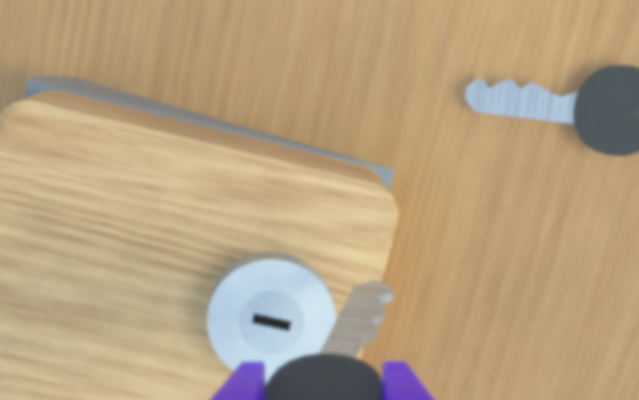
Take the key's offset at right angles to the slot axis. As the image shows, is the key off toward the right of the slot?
Yes
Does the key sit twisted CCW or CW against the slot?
It sits twisted 15° CCW.
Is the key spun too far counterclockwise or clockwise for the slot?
Counterclockwise
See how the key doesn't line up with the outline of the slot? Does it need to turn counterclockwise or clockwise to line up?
clockwise
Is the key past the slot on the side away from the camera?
No
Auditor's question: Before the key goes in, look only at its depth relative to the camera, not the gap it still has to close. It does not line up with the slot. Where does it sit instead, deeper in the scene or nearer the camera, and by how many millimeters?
Nearer the camera, 7.8 mm
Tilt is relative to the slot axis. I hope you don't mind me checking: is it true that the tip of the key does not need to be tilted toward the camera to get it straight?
Yes
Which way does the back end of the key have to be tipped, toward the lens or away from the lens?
Toward the lens
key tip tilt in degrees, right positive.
24
